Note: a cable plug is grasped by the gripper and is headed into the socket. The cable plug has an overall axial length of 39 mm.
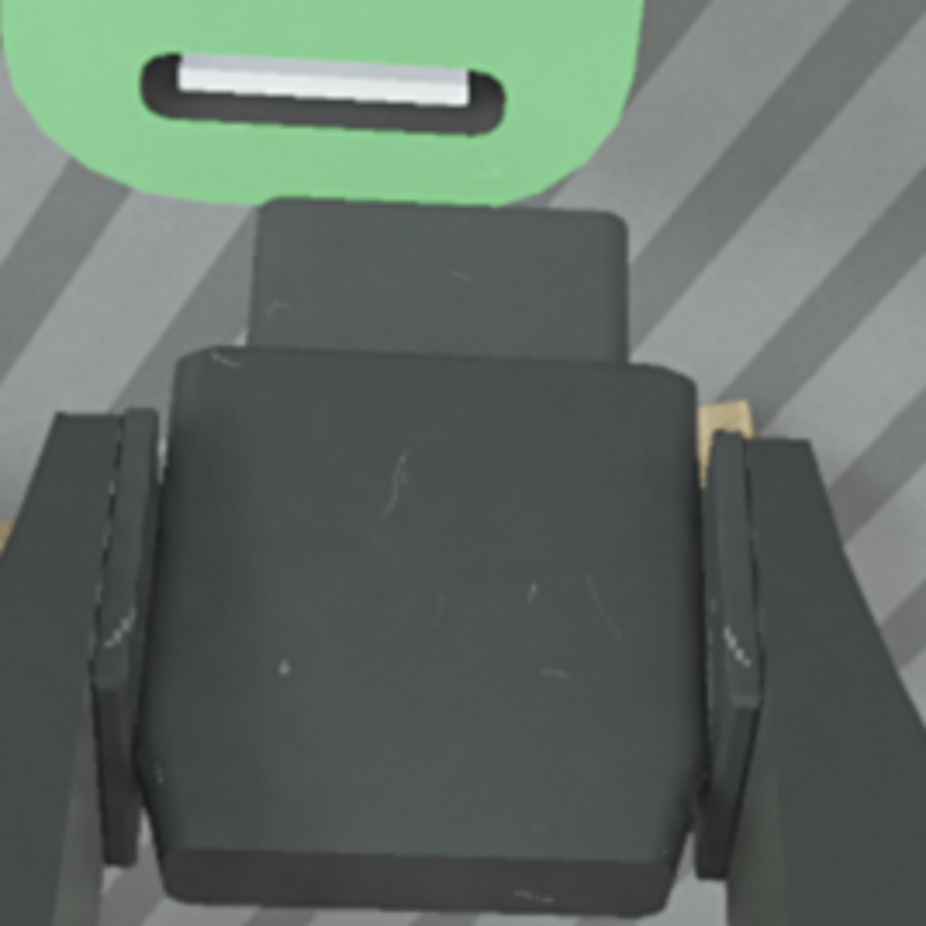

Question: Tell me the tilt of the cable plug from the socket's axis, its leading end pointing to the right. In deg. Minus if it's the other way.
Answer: 0
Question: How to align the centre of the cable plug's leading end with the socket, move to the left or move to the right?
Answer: left
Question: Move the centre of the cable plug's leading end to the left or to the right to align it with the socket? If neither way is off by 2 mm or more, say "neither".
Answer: left
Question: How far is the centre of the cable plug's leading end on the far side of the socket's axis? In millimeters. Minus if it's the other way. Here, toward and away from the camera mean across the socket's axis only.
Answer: 1
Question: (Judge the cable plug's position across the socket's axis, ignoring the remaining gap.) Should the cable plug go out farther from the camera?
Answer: No
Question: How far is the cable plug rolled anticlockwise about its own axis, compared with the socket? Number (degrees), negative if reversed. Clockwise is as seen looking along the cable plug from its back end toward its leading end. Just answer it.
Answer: 1
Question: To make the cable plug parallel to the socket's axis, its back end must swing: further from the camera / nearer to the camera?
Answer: nearer
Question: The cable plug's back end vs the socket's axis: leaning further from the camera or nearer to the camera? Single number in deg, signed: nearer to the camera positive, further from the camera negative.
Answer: -10
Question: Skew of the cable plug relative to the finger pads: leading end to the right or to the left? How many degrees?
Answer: 0°
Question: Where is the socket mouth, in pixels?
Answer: [323, 95]
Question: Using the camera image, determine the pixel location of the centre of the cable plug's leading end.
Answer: [443, 224]
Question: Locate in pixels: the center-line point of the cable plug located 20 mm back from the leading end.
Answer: [431, 532]
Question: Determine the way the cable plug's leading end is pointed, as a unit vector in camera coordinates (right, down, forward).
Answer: [-0.01, -0.78, 0.62]
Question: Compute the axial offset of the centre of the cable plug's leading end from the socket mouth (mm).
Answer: 10
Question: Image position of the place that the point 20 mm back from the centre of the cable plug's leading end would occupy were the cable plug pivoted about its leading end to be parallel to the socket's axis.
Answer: [437, 489]
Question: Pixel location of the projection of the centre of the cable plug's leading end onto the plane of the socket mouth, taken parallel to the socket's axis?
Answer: [445, 112]
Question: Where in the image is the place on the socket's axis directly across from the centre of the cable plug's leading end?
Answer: [315, 207]
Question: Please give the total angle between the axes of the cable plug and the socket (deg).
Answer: 10
